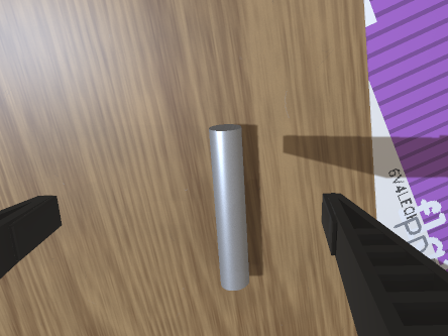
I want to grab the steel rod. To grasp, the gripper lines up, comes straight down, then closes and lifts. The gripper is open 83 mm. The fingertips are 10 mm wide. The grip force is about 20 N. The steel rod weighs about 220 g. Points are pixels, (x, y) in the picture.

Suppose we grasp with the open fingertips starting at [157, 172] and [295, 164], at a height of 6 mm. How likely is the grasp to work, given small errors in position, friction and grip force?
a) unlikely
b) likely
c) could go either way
b
